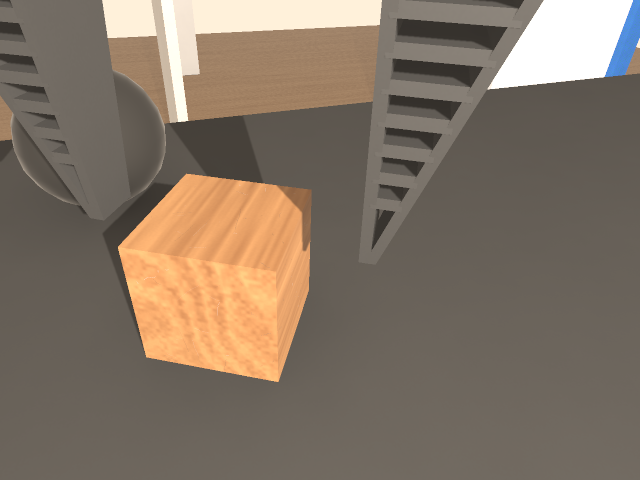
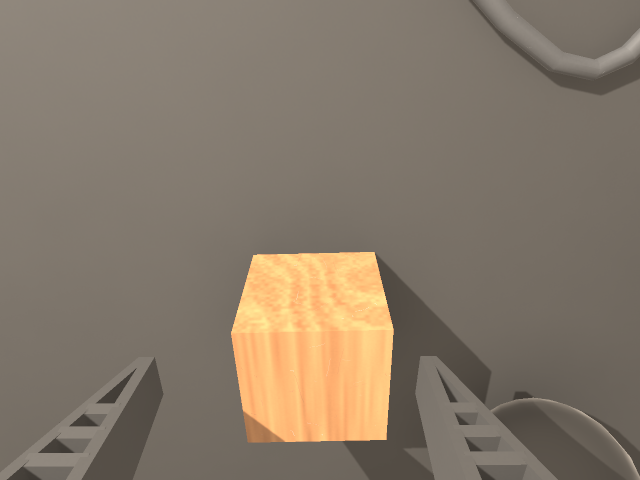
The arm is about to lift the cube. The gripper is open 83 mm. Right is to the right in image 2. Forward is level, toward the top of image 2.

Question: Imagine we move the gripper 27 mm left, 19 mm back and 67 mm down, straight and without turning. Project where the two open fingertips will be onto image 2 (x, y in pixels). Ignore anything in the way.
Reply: (157, 303) and (329, 302)

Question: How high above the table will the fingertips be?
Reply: -12 mm

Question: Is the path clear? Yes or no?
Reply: No

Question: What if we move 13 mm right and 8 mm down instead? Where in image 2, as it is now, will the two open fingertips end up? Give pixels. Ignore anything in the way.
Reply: (205, 357) and (450, 356)

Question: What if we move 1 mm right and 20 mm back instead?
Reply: (173, 419) and (415, 418)
